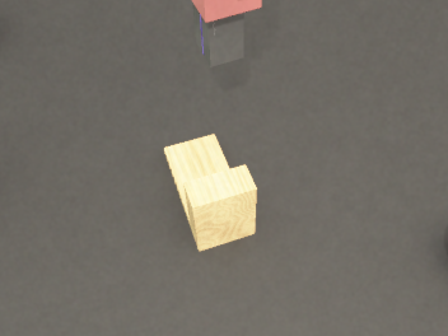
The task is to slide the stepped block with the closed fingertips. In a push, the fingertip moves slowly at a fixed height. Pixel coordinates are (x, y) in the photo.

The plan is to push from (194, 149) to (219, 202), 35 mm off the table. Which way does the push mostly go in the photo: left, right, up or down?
down

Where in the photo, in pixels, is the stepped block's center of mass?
(214, 197)

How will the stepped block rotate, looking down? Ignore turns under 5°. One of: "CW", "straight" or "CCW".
straight
